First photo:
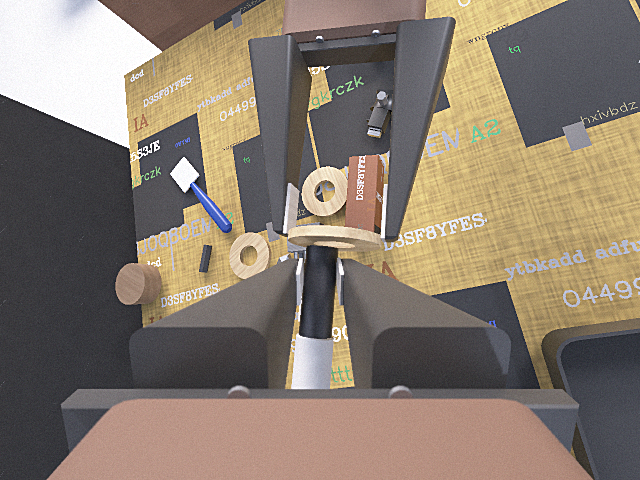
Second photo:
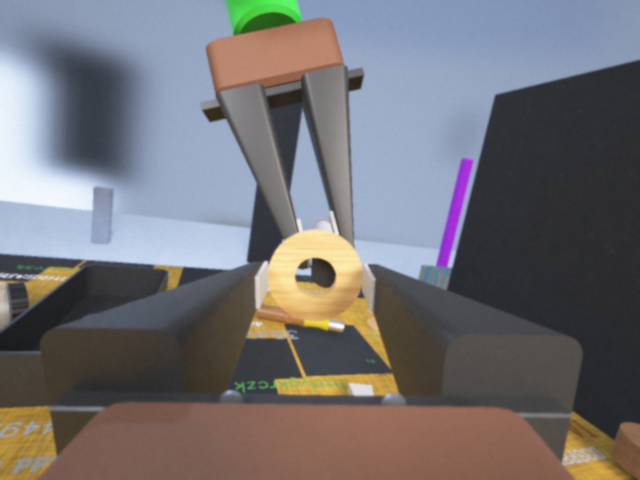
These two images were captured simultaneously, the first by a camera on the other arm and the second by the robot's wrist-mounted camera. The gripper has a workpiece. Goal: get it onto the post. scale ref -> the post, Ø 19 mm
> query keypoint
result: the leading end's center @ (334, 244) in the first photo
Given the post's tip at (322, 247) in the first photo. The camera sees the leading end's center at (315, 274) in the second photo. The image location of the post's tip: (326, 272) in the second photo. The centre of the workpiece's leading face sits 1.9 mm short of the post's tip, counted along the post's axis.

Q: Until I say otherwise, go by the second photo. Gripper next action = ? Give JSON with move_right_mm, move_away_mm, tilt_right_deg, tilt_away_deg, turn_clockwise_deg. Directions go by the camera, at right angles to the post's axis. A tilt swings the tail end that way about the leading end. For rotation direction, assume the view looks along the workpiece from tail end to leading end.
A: {"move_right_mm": 6.8, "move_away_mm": -0.2, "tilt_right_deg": -1, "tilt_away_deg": -2, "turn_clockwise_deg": 0}
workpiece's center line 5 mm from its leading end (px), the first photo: (334, 236)
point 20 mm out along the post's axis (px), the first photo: (325, 213)
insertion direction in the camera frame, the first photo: [-0.08, 0.99, -0.12]
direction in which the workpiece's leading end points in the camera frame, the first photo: [-0.08, 0.98, -0.16]
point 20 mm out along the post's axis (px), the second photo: (327, 283)
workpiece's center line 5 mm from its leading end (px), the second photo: (315, 277)
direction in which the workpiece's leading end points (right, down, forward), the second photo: [-0.02, -0.23, 0.97]
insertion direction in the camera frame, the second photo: [-0.01, -0.19, 0.98]
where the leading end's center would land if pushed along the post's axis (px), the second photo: (315, 273)
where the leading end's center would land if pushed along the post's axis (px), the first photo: (333, 248)
